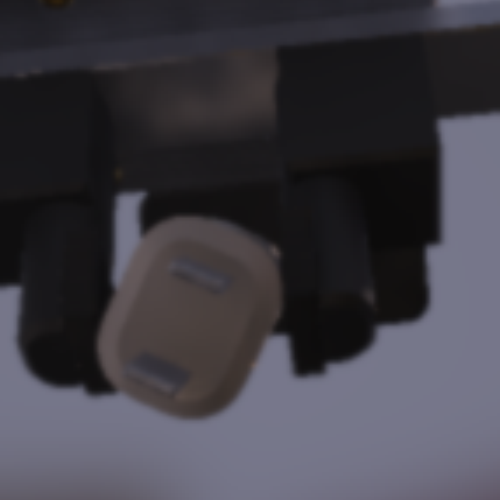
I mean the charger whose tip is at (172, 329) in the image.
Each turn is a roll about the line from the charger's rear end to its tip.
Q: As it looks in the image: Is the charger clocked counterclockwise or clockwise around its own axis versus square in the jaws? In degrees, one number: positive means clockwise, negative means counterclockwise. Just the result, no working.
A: 30
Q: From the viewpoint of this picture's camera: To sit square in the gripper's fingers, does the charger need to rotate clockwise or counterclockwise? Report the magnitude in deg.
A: 30° counterclockwise
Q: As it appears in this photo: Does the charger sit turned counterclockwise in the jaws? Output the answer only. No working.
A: No
